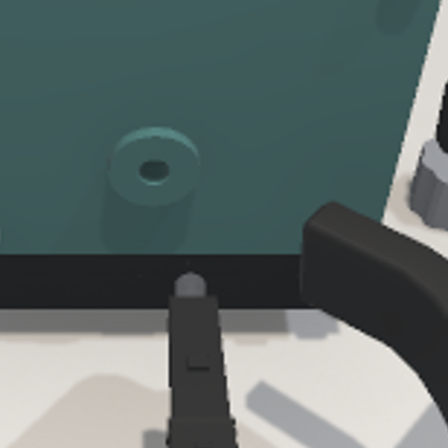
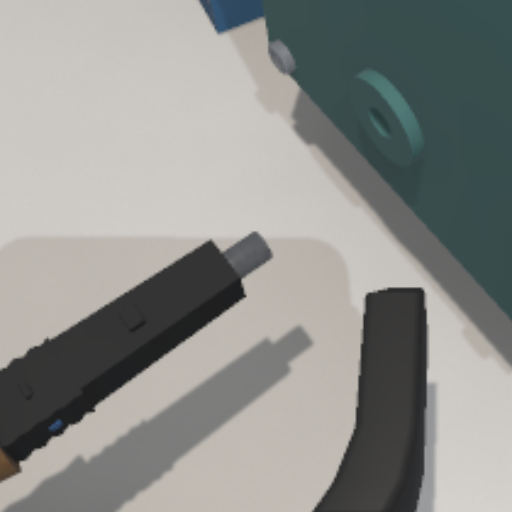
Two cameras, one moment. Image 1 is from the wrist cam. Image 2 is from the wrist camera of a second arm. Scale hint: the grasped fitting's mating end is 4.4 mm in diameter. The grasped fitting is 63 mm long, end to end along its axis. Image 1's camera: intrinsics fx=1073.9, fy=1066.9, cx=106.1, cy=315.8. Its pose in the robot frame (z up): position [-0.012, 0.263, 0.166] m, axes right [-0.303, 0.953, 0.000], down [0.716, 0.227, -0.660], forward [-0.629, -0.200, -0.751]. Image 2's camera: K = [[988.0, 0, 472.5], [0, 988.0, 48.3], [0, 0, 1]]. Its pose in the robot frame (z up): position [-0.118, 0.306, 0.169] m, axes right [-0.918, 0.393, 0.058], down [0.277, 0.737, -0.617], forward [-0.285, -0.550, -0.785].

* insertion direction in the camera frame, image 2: [0.76, -0.49, 0.44]
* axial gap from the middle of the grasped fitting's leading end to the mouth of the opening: 23.3 mm
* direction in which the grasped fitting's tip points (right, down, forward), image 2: [0.76, -0.49, 0.44]
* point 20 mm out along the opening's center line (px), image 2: (262, 198)
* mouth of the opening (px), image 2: (379, 122)
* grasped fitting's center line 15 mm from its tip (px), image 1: (195, 359)
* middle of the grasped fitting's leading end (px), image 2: (263, 244)
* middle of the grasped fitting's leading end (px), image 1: (190, 283)
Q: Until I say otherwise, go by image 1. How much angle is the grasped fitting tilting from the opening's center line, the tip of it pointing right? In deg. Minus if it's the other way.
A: 0
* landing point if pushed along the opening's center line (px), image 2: (400, 152)
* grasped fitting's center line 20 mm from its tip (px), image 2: (128, 335)
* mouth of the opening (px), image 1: (154, 172)
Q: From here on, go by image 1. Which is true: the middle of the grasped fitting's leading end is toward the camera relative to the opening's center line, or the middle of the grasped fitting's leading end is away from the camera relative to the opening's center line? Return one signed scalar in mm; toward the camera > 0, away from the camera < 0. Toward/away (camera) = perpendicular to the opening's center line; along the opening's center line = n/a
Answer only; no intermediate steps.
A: -2.4
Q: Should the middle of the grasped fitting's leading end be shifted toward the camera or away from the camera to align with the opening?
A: toward
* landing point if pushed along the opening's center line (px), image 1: (182, 181)
